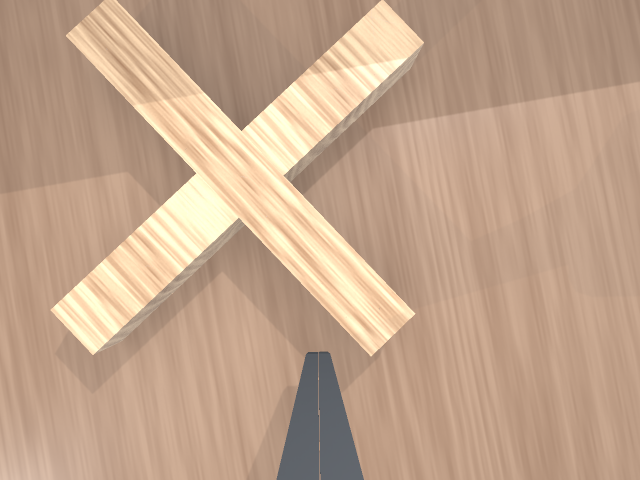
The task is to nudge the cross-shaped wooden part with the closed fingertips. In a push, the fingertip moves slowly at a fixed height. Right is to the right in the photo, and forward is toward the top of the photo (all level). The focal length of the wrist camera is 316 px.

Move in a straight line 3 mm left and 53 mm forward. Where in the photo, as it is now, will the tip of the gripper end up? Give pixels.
(310, 217)

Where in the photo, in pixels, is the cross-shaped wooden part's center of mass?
(245, 179)

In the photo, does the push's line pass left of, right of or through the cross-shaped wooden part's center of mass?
Right of it

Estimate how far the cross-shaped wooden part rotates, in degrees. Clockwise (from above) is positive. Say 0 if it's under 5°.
-16

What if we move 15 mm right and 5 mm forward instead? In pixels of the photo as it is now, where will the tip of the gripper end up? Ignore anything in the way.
(358, 343)

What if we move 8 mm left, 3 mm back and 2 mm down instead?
(296, 363)

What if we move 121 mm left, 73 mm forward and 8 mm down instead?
(18, 171)
